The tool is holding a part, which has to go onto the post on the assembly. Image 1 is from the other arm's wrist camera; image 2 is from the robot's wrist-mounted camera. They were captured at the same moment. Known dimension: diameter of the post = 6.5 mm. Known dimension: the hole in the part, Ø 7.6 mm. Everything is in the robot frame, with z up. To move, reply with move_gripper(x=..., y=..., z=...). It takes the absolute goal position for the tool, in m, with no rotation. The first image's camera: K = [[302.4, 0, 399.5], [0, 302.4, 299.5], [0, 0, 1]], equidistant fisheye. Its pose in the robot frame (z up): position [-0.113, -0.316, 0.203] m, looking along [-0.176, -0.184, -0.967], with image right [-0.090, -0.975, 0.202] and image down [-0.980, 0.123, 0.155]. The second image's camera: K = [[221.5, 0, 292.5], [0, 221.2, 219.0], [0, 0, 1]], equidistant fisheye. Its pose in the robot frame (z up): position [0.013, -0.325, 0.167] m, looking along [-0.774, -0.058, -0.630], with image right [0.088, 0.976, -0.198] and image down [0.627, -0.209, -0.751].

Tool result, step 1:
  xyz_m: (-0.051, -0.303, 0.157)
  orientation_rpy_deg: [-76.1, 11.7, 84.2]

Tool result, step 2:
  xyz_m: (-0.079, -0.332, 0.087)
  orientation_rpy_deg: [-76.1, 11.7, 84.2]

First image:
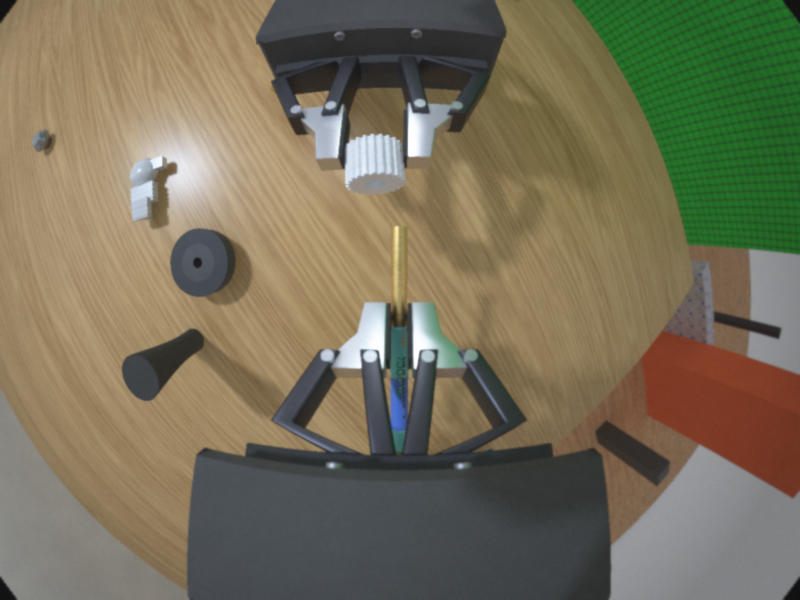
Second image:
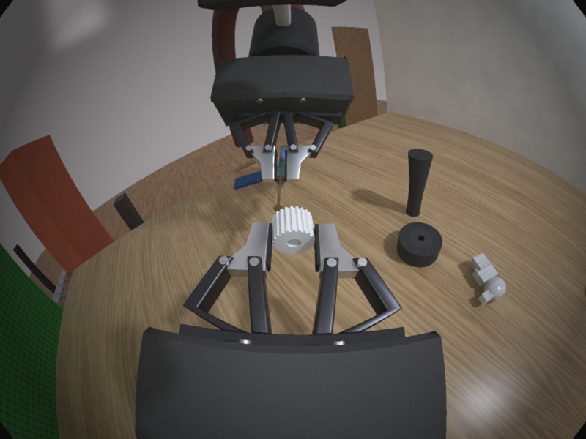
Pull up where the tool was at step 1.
(-0.051, -0.303, 0.157)
